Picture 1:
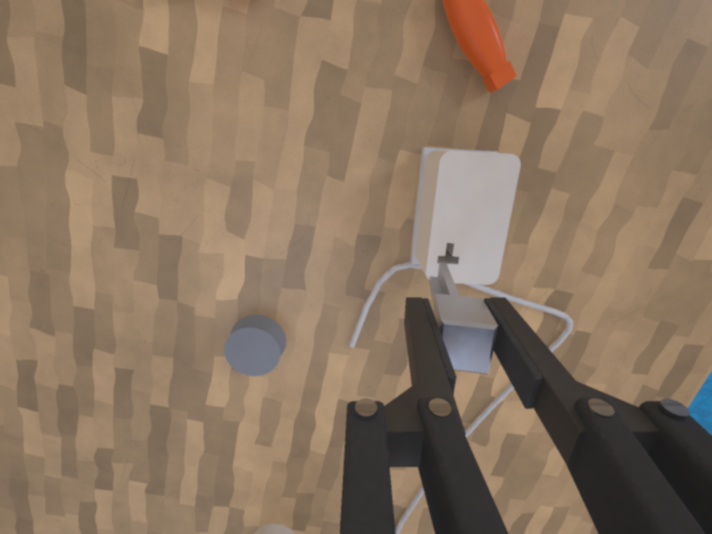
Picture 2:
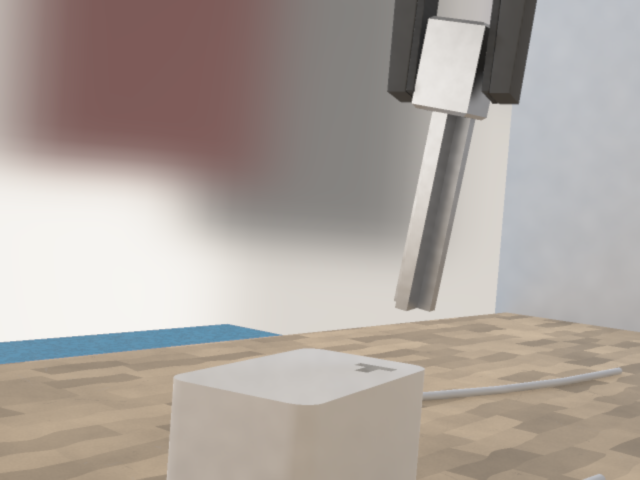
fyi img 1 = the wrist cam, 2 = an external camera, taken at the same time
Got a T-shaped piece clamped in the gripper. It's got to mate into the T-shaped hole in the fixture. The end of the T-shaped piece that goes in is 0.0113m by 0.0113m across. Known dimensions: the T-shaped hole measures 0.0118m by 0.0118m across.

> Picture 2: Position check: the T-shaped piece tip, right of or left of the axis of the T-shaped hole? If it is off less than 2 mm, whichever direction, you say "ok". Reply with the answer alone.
right

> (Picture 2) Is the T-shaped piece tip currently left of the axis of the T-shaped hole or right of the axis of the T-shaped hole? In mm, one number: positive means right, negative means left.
9.5

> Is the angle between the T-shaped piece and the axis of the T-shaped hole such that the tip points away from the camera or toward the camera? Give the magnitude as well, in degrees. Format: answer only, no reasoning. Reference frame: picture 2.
7 degrees away

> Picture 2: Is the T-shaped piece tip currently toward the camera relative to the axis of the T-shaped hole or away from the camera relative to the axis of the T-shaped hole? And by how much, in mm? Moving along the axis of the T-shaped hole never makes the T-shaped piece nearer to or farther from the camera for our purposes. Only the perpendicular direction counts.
2.1 mm away

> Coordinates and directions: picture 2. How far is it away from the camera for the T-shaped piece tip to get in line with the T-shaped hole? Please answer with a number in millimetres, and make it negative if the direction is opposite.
-2.1

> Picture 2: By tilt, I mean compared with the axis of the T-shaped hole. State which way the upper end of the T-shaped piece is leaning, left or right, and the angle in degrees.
Right, 7 degrees

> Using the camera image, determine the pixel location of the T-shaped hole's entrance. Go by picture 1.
[449, 253]

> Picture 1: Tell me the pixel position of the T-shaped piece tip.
[441, 273]

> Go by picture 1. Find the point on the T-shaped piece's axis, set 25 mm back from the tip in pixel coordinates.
[446, 289]

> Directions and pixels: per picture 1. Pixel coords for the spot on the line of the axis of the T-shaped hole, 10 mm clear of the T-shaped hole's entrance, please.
[454, 258]

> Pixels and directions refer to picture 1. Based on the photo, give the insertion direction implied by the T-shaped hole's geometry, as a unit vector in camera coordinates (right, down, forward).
[-0.01, -0.32, 0.95]

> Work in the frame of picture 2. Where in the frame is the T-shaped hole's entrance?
[369, 368]

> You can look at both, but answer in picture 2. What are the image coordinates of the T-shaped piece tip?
[408, 307]

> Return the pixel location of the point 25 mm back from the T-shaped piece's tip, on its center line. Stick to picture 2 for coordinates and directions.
[426, 220]

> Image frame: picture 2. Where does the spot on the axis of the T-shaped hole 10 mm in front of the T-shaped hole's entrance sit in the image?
[372, 333]

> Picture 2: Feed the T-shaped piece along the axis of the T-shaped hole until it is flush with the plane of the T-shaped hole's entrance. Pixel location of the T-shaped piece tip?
[403, 370]

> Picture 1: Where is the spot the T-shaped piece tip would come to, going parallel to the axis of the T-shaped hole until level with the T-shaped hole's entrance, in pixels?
[433, 262]

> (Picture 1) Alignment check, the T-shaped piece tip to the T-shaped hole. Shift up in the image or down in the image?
up

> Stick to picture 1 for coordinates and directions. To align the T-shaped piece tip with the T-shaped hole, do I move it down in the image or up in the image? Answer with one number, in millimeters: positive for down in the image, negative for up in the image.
-5.4
